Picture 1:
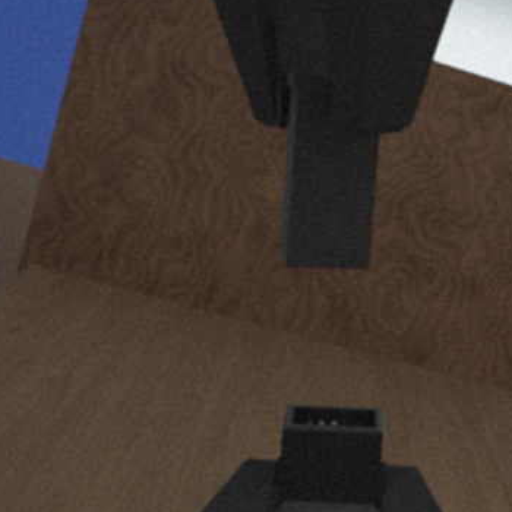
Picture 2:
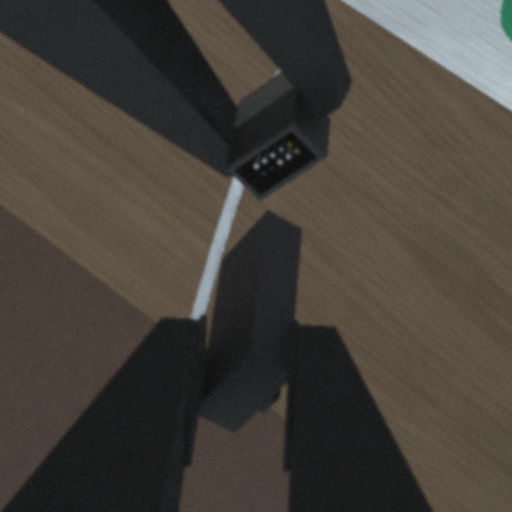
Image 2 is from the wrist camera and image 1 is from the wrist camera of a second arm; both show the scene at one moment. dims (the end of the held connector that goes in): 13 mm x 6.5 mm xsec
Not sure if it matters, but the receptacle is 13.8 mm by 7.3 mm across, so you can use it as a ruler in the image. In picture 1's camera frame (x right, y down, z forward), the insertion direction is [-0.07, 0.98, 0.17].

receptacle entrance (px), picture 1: (334, 417)
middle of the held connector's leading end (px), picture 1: (324, 264)
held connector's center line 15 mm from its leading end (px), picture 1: (330, 169)
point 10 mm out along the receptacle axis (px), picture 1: (337, 359)
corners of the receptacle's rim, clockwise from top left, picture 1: (294, 406), (376, 410), (375, 428), (290, 424)
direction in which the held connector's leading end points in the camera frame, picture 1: [-0.08, 0.99, 0.12]
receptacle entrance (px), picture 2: (275, 163)
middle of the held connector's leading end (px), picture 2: (261, 243)
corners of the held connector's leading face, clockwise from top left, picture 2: (267, 208), (302, 227), (255, 276), (221, 258)
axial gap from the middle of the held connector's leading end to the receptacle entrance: 2.64 cm
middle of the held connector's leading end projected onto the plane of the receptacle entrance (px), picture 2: (277, 145)
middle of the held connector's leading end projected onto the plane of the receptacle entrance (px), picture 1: (315, 423)

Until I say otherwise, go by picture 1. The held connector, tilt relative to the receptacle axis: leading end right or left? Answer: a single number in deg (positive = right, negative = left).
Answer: -1

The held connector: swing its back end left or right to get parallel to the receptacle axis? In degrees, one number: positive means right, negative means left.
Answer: -1

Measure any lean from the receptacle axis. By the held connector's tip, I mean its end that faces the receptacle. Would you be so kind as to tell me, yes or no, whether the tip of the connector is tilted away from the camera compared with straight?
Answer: No

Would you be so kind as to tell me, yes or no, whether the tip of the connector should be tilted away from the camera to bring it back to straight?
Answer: Yes

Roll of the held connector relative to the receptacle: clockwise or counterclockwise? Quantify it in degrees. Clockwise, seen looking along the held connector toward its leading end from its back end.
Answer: 14 deg counterclockwise

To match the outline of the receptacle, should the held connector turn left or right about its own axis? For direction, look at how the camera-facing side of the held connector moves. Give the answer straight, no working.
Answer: left

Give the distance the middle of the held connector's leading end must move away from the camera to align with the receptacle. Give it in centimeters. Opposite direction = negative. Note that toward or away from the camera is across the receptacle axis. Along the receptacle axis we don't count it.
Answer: 0.27

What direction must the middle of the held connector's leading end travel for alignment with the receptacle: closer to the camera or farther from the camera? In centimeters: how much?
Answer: 0.27 cm farther

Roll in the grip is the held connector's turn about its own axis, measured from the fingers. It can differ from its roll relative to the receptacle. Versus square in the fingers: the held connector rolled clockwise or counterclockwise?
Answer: clockwise
